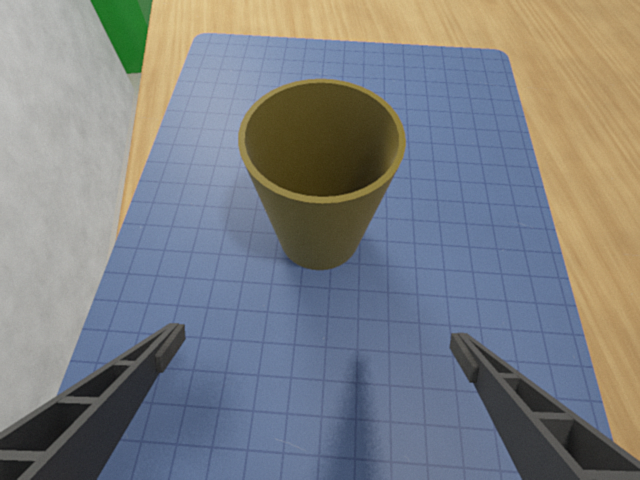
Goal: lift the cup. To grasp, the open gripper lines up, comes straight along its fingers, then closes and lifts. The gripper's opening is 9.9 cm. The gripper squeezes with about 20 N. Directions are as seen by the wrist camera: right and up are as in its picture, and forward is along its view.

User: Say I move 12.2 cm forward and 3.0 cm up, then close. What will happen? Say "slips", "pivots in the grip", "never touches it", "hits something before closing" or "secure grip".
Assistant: slips
